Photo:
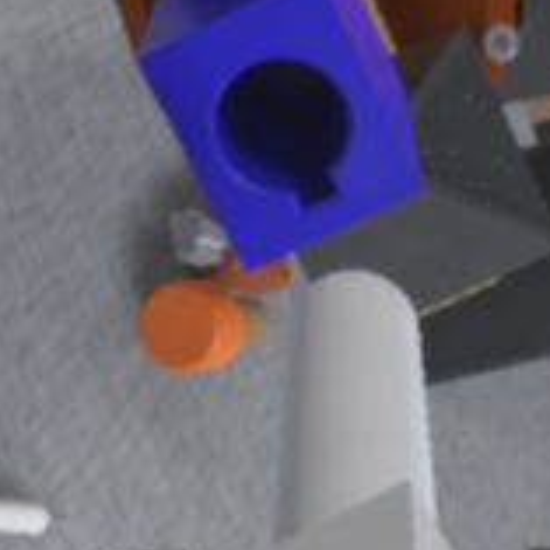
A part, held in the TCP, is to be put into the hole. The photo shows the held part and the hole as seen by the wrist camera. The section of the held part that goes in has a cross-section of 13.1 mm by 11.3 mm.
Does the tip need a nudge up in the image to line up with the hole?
Yes
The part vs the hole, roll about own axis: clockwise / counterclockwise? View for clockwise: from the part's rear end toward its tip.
Counterclockwise
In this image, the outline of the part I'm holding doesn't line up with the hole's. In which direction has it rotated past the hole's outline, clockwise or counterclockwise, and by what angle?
Counterclockwise, 3°.
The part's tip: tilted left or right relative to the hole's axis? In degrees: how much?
1° right
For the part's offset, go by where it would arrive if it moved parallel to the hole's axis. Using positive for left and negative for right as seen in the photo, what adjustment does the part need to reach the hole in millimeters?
+6 mm
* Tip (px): [352, 334]
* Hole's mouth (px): [281, 126]
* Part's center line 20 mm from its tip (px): [353, 412]
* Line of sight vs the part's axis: 18°
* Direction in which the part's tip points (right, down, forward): [-0.04, -0.44, 0.90]
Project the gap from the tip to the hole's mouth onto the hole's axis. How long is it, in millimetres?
Unclear when looking along the axis: about 3 to 25 mm. A side view would settle it.
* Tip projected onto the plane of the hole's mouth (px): [350, 288]
